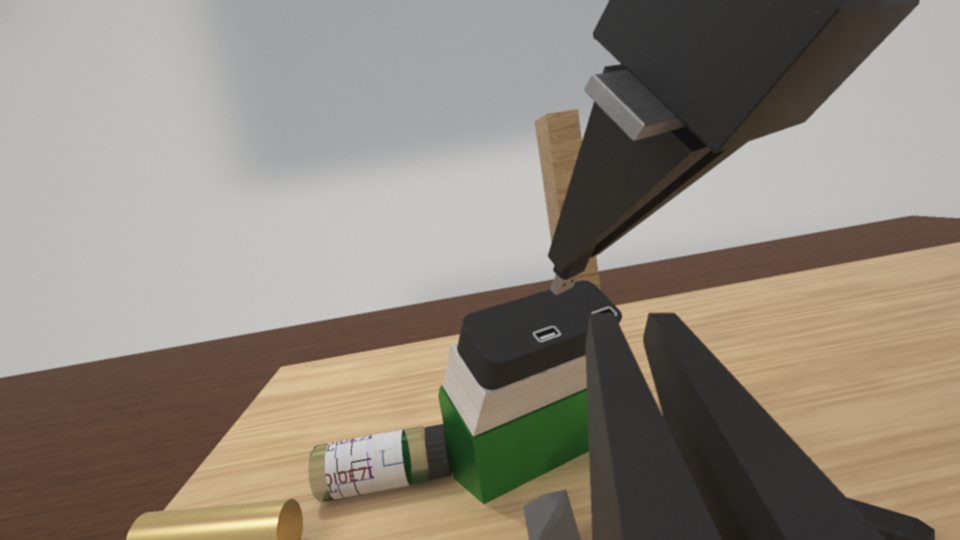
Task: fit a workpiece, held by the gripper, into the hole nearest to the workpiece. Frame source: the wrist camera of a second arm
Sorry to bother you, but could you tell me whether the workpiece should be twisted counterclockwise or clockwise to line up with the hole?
Clockwise
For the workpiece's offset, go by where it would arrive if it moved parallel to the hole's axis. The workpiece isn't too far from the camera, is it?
No, it isn't.
